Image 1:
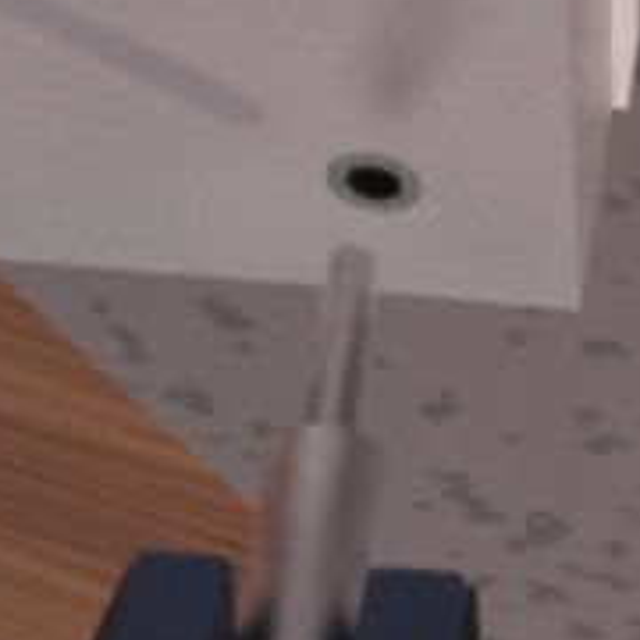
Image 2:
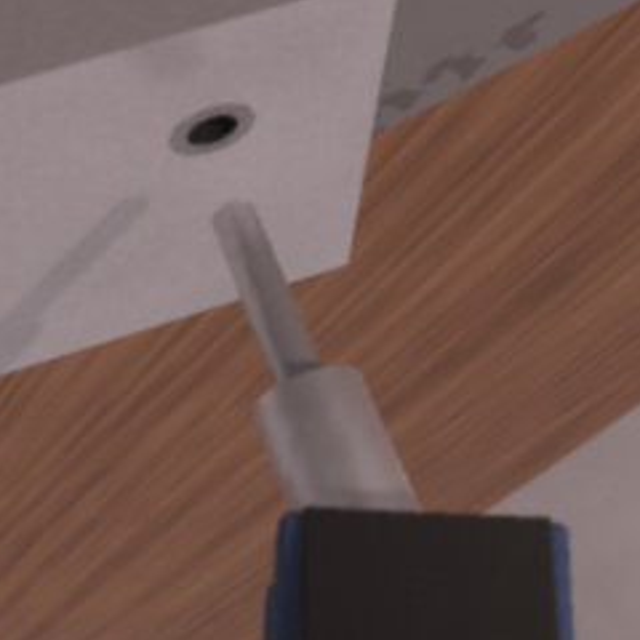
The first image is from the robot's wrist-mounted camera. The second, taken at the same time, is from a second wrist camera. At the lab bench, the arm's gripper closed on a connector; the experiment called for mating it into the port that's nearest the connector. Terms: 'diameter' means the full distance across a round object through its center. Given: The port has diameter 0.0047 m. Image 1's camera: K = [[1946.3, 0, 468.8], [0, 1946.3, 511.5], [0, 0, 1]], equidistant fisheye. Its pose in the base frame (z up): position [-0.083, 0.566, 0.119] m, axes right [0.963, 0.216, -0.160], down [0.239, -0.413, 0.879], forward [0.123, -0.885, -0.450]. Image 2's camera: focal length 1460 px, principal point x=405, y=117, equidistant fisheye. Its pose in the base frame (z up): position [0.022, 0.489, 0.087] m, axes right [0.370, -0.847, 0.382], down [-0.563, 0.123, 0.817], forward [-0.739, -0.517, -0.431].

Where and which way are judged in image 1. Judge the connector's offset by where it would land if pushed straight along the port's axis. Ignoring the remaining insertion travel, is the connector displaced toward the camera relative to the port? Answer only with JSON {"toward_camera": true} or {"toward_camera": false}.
{"toward_camera": true}
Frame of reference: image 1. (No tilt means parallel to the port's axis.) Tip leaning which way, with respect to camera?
Away from the camera.
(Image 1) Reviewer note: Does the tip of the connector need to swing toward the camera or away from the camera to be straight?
The tip needs to swing 2° toward the camera.
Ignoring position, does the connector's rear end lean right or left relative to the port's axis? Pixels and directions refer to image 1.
Right
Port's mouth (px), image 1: x=373, y=182
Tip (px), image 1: x=354, y=254
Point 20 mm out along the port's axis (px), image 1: x=324, y=395
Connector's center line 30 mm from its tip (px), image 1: x=308, y=606
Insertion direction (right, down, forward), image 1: [0.16, -0.88, 0.45]
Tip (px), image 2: x=230, y=209
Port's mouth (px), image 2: x=212, y=129
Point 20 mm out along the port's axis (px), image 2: x=293, y=334
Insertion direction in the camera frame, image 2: [-0.38, -0.82, 0.43]
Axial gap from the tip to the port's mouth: 8 mm
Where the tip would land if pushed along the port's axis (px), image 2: x=201, y=133
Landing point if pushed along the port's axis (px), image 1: x=372, y=175
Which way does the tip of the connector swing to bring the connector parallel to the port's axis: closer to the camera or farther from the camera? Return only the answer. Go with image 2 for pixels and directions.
Closer
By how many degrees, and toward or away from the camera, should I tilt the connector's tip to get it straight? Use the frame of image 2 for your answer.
5 degrees, toward the camera.
